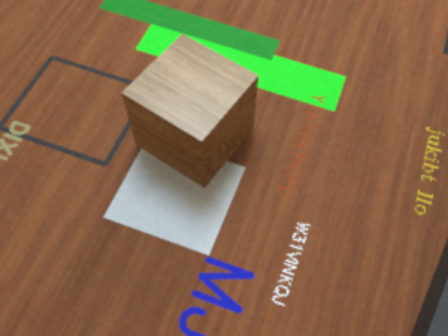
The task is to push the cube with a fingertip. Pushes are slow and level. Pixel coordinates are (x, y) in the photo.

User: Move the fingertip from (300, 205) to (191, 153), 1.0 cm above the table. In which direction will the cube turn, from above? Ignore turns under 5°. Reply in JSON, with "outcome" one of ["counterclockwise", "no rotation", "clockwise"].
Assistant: {"outcome": "clockwise"}
